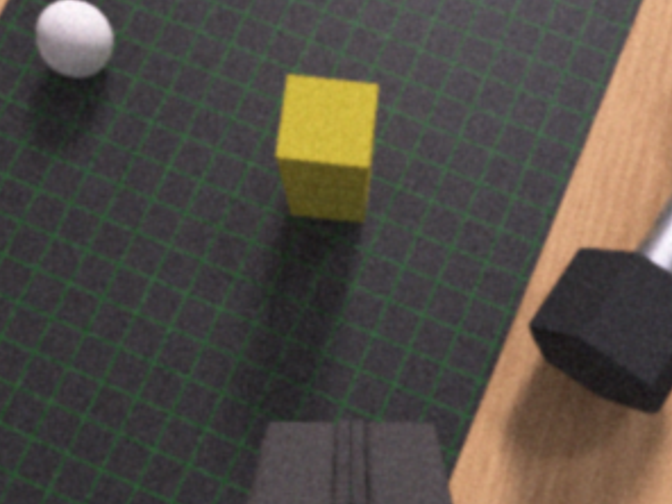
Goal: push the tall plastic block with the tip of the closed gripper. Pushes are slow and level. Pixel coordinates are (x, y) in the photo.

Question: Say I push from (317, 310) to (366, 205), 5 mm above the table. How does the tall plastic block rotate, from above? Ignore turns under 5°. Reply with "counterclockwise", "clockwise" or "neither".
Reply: counterclockwise
